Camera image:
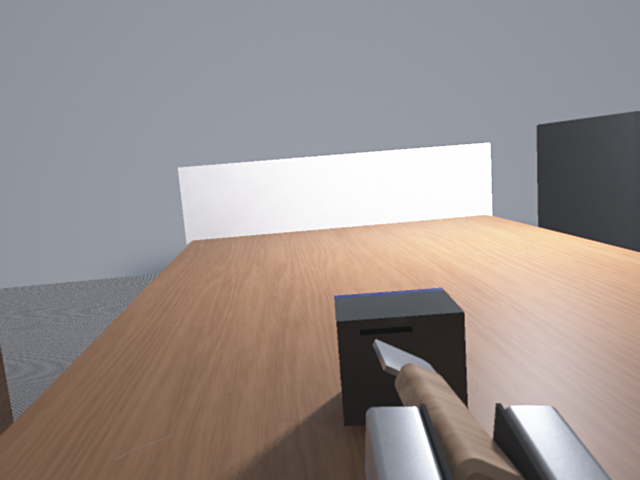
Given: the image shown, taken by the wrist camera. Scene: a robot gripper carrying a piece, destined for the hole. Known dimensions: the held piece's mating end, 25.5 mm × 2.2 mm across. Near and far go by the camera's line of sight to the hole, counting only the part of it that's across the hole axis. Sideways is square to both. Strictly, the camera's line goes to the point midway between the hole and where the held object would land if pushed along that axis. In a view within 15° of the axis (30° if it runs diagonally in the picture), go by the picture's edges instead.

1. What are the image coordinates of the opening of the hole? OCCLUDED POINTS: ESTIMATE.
[386, 330]
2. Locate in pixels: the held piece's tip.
[398, 350]
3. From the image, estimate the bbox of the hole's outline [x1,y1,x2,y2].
[359, 325, 412, 335]
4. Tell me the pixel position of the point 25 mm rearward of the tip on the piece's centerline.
[407, 364]
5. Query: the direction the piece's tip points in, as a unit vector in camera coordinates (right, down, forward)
[0.01, -0.01, 1.00]
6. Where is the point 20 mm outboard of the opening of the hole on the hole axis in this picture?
[391, 344]
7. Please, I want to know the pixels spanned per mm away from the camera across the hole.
1.9
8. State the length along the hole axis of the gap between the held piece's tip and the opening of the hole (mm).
29.6
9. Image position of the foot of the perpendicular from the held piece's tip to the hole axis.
[394, 352]
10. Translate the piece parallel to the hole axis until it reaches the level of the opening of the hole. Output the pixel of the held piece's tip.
[390, 329]
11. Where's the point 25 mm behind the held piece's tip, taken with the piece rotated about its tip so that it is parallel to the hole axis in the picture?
[407, 372]
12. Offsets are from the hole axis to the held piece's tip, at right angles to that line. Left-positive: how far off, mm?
-2.0 mm
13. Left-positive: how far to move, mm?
2.0 mm
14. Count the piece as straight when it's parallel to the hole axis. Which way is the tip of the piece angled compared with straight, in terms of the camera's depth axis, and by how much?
Away from the camera, 8°
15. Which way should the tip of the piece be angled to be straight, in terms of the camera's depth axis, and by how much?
Toward the camera, 8°
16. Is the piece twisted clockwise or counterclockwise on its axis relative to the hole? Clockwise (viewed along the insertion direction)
clockwise
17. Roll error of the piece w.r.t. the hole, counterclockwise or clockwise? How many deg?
28° clockwise
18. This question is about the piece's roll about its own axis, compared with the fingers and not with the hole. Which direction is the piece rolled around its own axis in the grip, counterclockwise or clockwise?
clockwise
